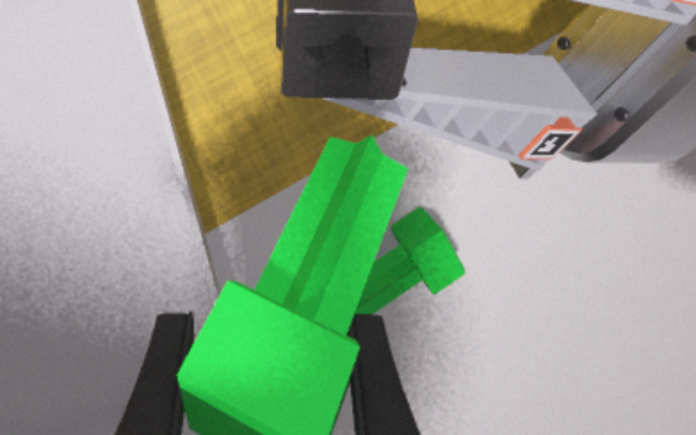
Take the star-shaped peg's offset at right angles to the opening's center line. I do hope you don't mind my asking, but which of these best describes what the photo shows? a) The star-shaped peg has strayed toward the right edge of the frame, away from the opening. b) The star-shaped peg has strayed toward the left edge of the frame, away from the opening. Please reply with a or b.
a
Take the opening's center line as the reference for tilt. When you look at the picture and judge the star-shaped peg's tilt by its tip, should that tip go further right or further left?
The tip should go further left.
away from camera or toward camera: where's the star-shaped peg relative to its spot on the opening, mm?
away from camera, 5.0 mm
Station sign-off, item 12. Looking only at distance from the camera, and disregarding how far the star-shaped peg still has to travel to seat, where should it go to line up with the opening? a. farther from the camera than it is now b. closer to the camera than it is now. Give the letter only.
b
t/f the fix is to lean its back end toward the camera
false
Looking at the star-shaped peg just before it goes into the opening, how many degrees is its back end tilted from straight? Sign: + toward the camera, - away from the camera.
+4°
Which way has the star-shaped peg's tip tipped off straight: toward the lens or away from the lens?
Away from the lens, by 4°.
